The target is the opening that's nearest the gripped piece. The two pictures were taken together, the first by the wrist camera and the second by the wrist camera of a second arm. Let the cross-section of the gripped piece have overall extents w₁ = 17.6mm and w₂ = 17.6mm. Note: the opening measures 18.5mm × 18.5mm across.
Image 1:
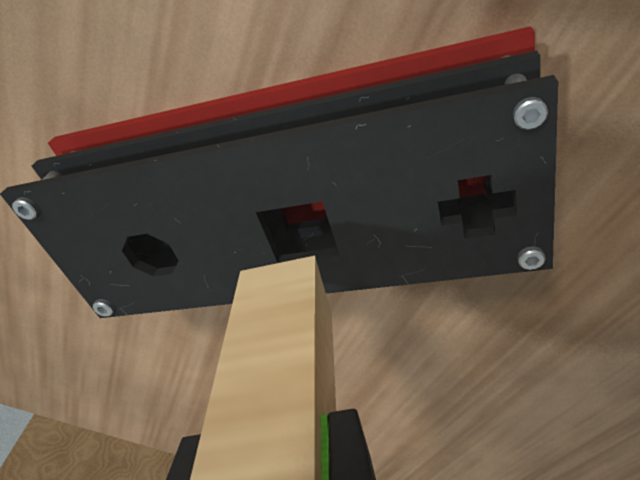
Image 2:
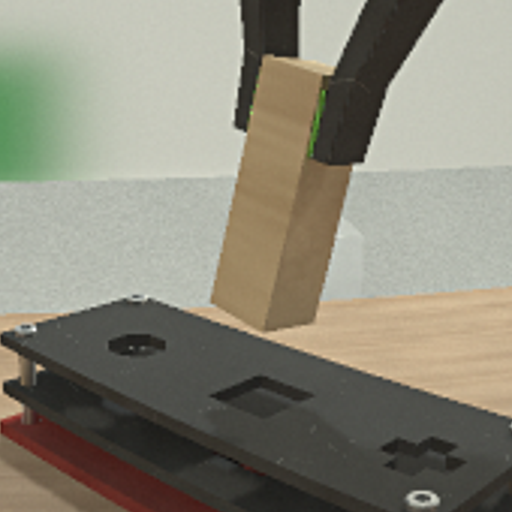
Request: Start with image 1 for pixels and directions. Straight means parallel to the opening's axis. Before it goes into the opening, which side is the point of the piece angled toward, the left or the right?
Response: It's angled toward the left.

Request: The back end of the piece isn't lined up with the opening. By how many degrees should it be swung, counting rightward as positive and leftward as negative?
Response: -5.0°

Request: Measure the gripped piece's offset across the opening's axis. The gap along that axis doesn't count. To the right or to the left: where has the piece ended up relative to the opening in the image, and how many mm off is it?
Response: To the right, 0.7 mm

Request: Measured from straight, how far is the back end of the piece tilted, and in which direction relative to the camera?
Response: 10.8°, toward the camera

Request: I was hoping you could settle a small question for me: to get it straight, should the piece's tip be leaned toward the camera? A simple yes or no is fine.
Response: Yes

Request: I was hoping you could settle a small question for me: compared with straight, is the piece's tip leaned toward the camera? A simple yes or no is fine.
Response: No
